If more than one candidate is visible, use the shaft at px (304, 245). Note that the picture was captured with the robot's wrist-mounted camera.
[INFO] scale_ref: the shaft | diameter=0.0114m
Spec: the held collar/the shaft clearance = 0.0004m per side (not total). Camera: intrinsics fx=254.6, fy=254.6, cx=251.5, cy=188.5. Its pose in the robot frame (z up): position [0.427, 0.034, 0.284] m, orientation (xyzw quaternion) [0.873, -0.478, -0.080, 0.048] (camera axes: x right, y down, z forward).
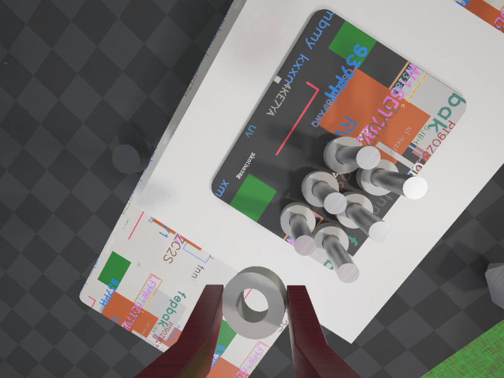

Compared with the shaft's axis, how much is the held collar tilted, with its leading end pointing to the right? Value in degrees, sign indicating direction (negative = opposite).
8.4
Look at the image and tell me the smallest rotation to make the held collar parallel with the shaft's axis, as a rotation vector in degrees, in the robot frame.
[14, -5, 0]
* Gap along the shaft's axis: 35 mm
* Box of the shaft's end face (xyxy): [294, 235, 315, 255]
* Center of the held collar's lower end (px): (258, 295)
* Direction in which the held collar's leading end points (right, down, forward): [0.25, 0.05, 0.97]
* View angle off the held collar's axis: 23.7°
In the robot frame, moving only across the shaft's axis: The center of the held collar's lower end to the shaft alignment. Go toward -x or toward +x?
+x
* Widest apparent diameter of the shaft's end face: 22 px
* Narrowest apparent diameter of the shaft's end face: 20 px
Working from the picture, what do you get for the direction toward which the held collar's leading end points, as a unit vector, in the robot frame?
[-0.09, -0.25, -0.96]
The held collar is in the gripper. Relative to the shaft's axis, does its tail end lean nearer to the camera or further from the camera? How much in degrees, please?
12.8° nearer
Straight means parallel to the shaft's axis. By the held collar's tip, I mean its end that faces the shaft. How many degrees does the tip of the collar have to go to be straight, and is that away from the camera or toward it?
12.8°, toward the camera
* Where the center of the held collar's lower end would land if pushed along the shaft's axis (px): (262, 258)
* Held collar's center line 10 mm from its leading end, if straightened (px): (256, 311)
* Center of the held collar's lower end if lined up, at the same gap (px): (314, 279)
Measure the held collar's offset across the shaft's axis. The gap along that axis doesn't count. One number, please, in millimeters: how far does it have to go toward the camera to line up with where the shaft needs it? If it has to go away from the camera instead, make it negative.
+6 mm
